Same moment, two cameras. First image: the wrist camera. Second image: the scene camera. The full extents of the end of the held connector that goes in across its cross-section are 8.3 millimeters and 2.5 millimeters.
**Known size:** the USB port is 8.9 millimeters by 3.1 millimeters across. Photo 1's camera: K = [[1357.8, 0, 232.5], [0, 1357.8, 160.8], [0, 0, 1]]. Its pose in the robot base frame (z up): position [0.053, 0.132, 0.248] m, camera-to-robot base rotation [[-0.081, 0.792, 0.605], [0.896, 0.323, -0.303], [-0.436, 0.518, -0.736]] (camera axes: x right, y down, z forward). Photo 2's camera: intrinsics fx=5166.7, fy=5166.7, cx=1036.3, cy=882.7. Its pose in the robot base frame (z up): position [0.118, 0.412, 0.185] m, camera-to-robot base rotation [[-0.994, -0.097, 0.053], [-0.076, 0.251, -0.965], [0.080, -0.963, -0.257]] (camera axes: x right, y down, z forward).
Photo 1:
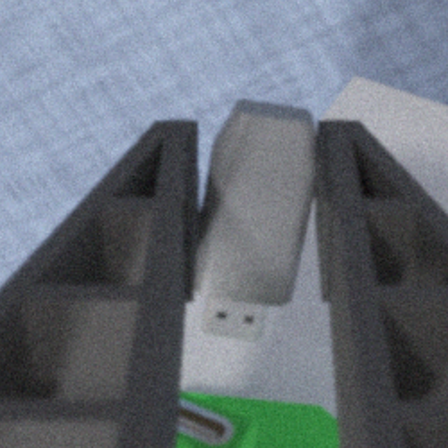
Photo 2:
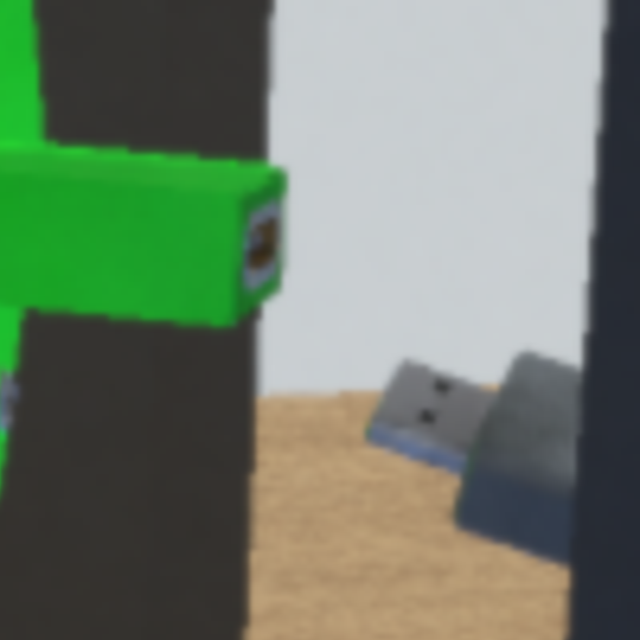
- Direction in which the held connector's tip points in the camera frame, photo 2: [-0.94, -0.34, -0.04]
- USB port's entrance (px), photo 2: [262, 245]
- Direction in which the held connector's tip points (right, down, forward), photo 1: [-0.17, 0.91, 0.39]
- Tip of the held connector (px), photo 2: [382, 399]
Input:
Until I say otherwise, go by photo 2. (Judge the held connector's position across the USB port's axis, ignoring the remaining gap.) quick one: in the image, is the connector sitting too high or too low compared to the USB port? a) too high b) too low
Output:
b
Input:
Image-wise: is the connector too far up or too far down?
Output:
Too far down
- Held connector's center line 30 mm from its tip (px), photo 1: [271, 129]
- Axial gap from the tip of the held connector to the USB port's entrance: 8 mm
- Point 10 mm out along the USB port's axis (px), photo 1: [199, 368]
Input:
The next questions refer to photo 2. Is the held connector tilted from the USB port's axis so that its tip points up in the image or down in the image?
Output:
Up
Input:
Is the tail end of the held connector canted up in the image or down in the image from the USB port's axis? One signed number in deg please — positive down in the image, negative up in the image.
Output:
14
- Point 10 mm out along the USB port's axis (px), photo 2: [415, 259]
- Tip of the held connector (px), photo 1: [231, 334]
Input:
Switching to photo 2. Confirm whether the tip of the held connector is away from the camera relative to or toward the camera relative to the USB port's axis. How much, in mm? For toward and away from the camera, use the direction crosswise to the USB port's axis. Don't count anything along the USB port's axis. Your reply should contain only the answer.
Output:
Away, 1 mm
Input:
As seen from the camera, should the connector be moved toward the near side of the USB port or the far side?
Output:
near
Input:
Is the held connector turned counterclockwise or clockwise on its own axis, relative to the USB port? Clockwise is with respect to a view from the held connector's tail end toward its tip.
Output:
Counterclockwise
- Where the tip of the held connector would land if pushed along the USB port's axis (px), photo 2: [255, 387]
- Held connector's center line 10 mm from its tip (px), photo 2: [528, 451]
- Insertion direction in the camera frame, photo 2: [-0.99, -0.10, 0.05]
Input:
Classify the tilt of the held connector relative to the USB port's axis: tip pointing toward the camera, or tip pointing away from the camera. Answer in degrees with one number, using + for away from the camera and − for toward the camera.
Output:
-4
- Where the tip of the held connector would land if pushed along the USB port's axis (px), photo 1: [226, 377]
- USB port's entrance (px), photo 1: [194, 421]
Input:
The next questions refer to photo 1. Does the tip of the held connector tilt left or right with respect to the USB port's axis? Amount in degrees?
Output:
Left, 4°
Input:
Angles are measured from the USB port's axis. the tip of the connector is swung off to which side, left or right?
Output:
left
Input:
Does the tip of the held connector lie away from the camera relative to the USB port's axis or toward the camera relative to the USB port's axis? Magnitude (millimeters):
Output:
Away, 9 mm
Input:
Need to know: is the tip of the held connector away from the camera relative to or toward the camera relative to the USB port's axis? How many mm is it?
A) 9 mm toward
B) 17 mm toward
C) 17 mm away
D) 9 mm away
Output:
D
